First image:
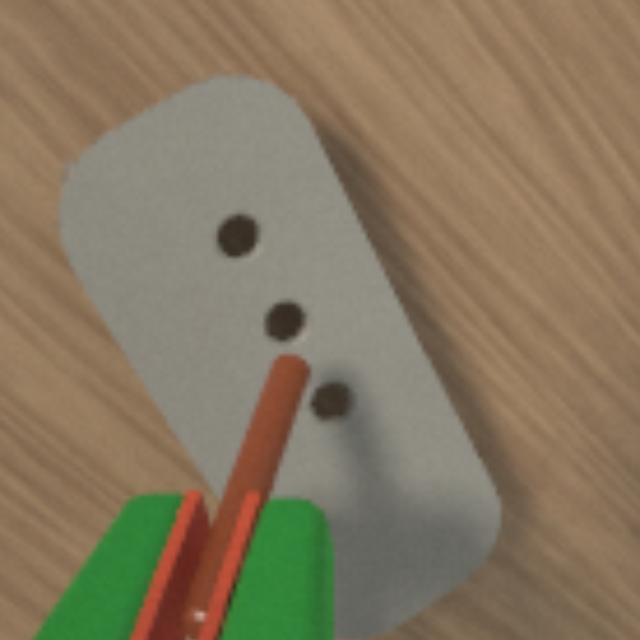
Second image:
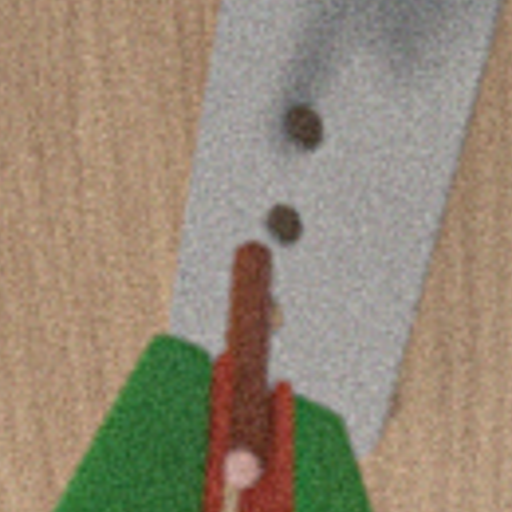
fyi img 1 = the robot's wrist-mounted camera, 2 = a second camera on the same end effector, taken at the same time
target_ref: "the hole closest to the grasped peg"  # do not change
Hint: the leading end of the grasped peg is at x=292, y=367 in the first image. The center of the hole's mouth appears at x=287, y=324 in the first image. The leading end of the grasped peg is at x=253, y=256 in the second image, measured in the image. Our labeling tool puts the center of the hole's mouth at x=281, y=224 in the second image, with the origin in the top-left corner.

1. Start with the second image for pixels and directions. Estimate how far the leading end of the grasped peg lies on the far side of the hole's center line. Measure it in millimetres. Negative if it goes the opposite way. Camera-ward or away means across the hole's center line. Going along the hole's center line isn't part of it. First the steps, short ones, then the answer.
The second image: tip at x=253, y=256, hole at x=281, y=224
The first image: tip at x=292, y=367, hole at x=287, y=324
Let g be the gap along the axis, d the offset away from the second image's camera, and s the offset downward in the second image
s ≈ 1.7 mm
In the second image it looks 4.4 mm out along the axis: 0.63 g + 0.78 d - 0.01 s = 4.4
In the first image it looks 4.0 mm out along the axis: 0.4 g - 0.54 d - 0.74 s = 4.0
Solving: g = 9.9 mm, d = -2.4 mm
=> -2.4
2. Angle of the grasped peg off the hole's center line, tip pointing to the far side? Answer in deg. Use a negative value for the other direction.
26
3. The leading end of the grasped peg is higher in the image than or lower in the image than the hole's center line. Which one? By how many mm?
Lower, 1.7 mm
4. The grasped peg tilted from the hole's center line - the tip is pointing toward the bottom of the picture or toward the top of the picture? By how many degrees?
Up, 22°
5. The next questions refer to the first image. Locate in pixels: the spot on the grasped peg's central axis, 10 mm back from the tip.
x=271, y=423
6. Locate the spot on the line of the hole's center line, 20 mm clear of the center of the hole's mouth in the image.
x=337, y=382
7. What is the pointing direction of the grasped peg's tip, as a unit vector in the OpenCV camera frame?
[0.00, -0.54, 0.84]
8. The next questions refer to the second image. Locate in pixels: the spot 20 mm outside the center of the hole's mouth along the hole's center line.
x=175, y=280
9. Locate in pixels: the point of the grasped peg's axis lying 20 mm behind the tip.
x=247, y=350
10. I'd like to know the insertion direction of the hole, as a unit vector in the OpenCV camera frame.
[0.52, -0.42, 0.74]
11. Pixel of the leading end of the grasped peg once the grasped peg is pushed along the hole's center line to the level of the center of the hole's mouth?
x=301, y=229
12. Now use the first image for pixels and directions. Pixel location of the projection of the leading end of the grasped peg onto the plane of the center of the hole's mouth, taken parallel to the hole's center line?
x=270, y=339
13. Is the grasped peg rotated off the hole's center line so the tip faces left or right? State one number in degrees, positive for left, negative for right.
-30
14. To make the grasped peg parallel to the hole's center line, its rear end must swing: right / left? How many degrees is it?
Right, 30°
